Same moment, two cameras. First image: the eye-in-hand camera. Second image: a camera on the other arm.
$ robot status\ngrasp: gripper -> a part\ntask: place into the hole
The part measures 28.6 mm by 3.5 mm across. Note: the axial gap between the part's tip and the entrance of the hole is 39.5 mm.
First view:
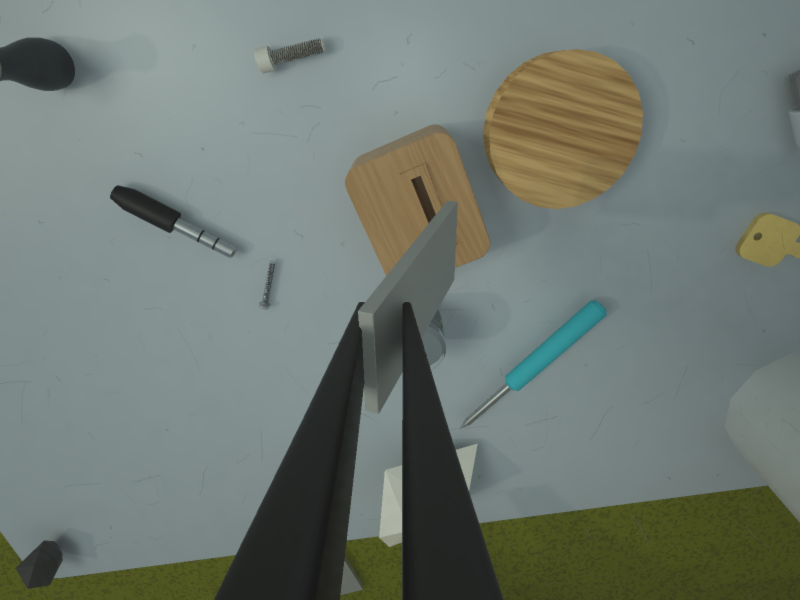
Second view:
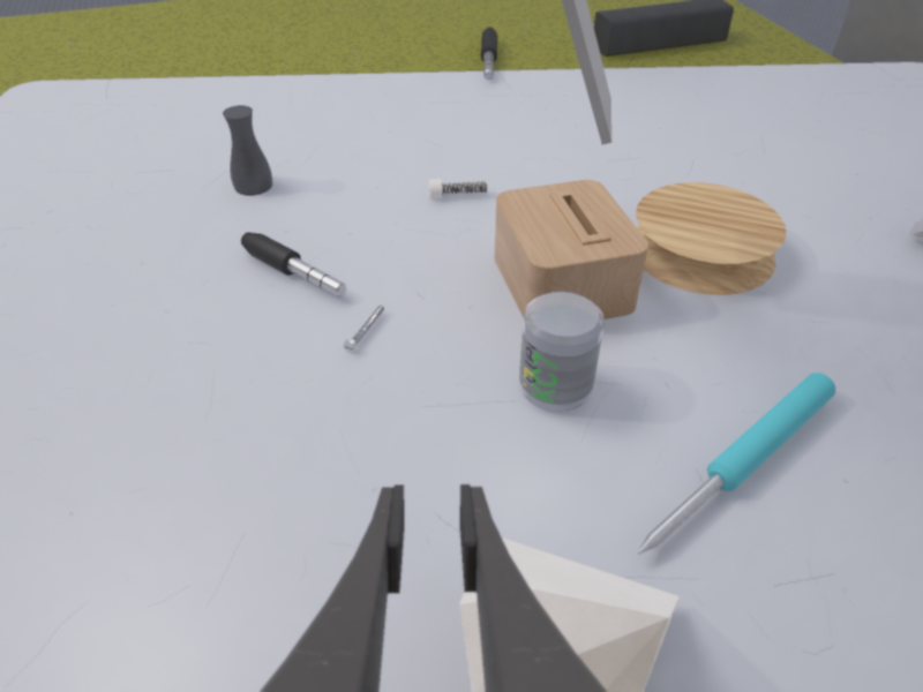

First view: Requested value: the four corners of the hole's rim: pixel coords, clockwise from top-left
x=410, y=179, x=420, y=175, x=446, y=240, x=436, y=244
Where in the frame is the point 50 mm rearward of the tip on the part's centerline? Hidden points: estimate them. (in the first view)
x=399, y=320
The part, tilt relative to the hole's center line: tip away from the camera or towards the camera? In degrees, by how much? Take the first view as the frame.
towards, 1.5 deg
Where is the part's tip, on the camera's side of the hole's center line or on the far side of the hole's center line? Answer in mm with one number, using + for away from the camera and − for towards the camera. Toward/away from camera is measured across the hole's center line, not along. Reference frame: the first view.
1.4
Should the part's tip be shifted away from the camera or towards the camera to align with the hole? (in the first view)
towards
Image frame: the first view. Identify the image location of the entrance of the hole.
x=429, y=211
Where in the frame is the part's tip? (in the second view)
x=606, y=121
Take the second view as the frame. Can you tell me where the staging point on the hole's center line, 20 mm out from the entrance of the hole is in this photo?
x=585, y=168
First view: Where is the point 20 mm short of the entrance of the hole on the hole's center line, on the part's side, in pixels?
x=431, y=224
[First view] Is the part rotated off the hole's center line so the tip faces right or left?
right
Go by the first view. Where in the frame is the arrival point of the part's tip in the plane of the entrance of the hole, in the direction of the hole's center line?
x=442, y=211
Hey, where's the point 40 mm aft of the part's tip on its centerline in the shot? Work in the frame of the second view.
x=578, y=16
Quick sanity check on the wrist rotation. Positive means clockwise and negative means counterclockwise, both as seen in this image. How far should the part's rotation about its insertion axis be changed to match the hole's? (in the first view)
-22.8°
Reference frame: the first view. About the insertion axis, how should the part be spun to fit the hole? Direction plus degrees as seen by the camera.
CCW 22.8°
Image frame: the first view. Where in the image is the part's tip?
x=451, y=241
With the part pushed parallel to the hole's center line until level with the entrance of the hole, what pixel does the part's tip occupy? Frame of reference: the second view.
x=593, y=215
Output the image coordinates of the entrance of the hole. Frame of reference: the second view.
x=579, y=214
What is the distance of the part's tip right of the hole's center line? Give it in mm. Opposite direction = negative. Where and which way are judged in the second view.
5.5
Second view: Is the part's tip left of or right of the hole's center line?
right
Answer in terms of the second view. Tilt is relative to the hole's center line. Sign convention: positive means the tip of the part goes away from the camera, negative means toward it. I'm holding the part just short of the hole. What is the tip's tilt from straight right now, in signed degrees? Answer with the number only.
8.2
